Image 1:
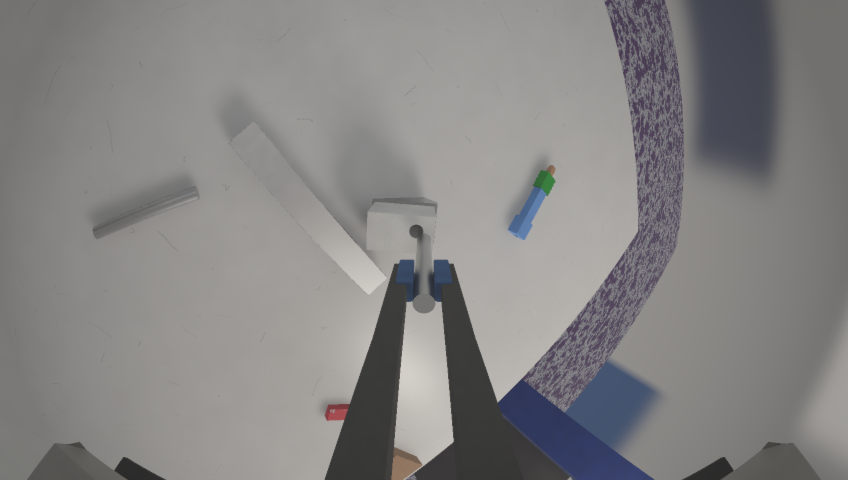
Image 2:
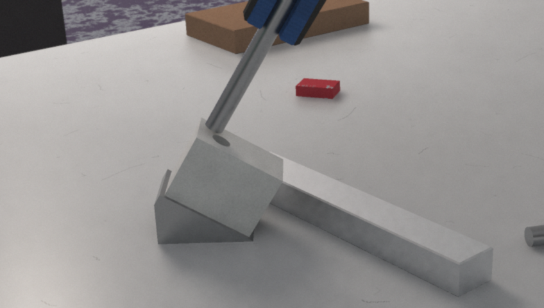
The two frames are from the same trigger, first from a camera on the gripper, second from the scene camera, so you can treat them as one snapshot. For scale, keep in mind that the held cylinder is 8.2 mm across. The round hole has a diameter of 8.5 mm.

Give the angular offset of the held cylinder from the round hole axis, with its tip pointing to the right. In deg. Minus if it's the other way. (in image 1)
0.1
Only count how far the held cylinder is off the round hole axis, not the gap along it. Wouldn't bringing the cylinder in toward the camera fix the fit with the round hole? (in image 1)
Yes
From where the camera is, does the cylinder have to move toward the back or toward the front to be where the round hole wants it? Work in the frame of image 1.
front
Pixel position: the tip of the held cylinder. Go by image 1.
[424, 240]
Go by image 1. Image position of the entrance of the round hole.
[416, 231]
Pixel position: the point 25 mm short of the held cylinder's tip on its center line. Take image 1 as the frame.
[424, 254]
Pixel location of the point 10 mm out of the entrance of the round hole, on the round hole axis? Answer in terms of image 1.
[415, 236]
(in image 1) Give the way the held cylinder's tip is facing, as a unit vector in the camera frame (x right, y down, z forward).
[0.00, -0.30, 0.95]
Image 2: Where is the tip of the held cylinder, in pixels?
[213, 127]
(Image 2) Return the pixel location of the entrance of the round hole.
[221, 140]
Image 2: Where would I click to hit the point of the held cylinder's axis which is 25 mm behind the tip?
[241, 78]
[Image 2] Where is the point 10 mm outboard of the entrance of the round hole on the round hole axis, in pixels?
[232, 121]
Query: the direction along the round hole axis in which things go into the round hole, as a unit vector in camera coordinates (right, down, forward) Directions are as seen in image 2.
[-0.48, 0.81, 0.34]
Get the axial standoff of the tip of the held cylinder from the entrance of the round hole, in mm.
2
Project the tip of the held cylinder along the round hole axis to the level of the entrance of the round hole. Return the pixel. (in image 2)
[211, 131]
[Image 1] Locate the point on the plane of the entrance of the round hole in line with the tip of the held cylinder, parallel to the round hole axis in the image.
[424, 239]
